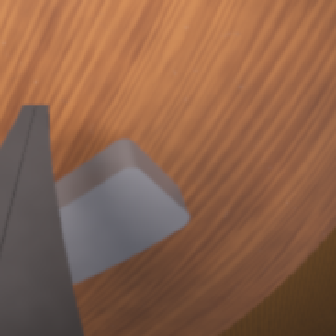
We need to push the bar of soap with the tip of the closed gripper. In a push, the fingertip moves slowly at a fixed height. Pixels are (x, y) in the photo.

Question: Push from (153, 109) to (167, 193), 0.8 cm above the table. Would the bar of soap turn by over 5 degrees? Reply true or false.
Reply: true
